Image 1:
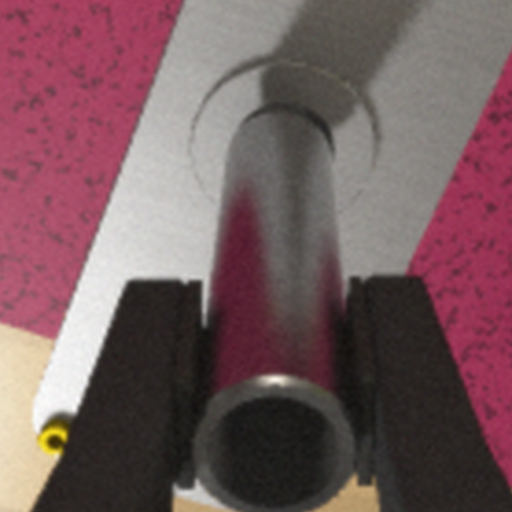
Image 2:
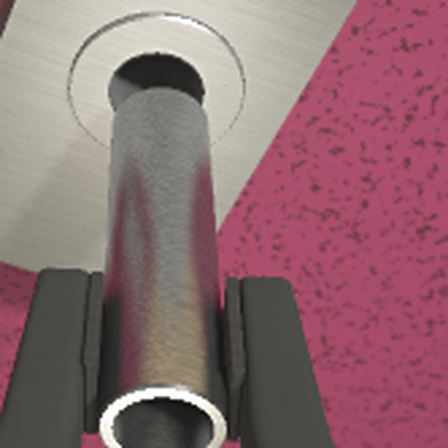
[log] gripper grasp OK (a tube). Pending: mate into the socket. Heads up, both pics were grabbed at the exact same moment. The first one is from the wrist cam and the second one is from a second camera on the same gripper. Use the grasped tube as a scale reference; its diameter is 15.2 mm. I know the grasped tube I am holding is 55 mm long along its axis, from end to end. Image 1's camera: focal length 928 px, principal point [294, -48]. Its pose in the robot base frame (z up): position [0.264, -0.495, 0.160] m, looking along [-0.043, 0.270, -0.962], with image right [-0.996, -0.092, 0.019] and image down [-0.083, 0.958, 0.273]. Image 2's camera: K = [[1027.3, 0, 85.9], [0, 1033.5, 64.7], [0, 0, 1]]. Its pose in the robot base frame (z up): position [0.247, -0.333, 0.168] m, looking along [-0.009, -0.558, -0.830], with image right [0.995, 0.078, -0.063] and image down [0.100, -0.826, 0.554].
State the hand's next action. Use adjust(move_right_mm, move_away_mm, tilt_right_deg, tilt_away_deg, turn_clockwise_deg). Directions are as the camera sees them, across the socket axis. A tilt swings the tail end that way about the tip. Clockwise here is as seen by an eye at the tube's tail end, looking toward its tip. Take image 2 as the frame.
adjust(-0.7, -1.8, 0, -1, 0)
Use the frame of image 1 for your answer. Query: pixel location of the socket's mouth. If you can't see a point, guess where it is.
[283, 149]
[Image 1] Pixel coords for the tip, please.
[278, 160]
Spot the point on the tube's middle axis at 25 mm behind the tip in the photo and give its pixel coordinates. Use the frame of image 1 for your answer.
[277, 258]
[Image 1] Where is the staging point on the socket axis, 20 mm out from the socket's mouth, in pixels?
[284, 222]
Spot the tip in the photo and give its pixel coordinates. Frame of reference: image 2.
[160, 127]
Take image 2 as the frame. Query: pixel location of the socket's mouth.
[156, 92]
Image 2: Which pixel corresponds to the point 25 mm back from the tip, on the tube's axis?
[161, 241]
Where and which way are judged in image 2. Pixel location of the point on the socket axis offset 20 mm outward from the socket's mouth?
[155, 172]
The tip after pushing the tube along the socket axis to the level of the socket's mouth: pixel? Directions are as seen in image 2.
[160, 102]
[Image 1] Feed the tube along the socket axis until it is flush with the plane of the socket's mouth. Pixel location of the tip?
[278, 138]
